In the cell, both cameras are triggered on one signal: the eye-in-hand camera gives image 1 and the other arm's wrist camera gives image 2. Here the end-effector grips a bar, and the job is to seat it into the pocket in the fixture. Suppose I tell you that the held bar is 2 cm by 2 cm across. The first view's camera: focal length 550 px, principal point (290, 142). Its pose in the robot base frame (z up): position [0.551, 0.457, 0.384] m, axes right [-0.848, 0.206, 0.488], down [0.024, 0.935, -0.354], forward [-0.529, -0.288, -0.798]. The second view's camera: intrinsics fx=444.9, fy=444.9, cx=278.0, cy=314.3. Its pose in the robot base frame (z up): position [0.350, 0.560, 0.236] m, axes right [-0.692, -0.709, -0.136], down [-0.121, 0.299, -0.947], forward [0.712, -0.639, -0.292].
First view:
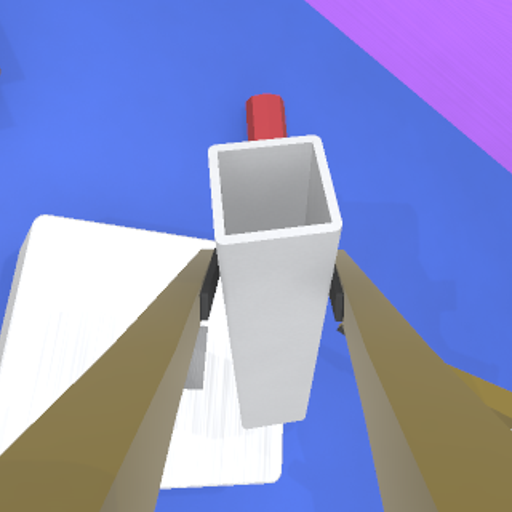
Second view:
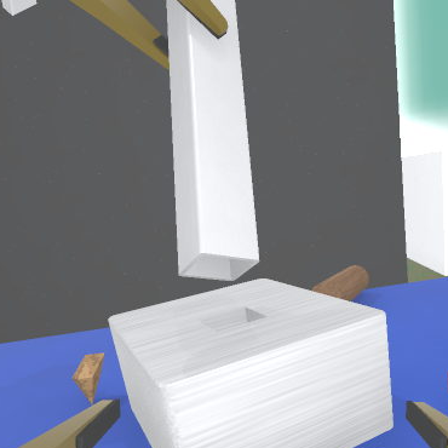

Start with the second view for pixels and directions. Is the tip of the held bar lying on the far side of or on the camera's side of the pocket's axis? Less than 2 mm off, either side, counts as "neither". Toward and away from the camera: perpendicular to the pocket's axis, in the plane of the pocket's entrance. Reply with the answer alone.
Camera's side
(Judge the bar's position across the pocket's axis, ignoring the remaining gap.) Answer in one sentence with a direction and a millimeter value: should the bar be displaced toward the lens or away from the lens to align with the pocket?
It should be displaced 26 mm away from the lens.
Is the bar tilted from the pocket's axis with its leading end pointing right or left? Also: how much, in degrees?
Left, 6°
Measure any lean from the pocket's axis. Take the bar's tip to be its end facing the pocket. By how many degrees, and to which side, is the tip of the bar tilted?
6° to the left
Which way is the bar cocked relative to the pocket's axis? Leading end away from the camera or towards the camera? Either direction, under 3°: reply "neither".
Towards
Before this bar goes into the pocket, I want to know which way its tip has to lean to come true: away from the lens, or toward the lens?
Away from the lens
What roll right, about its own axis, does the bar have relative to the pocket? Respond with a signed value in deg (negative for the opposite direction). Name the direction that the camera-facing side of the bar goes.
+6
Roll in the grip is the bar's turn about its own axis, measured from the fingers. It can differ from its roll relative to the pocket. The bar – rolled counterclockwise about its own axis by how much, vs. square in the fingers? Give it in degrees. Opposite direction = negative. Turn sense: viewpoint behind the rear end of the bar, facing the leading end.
+8
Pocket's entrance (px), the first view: (177, 355)
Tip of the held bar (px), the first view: (270, 391)
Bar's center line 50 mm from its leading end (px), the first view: (270, 331)
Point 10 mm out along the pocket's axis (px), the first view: (186, 354)
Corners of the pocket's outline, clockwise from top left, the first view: (151, 321), (208, 326), (202, 389), (143, 387)
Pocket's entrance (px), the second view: (231, 318)
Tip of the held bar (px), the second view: (218, 268)
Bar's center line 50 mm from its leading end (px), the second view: (209, 132)
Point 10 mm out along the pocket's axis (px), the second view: (227, 293)
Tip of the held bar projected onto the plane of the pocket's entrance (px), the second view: (231, 340)
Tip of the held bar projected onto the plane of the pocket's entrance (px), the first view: (238, 390)
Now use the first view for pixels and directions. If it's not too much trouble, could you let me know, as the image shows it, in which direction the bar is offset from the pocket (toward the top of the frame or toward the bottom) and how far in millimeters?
Toward the bottom of the frame, 12 mm
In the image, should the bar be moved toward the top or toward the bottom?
Top
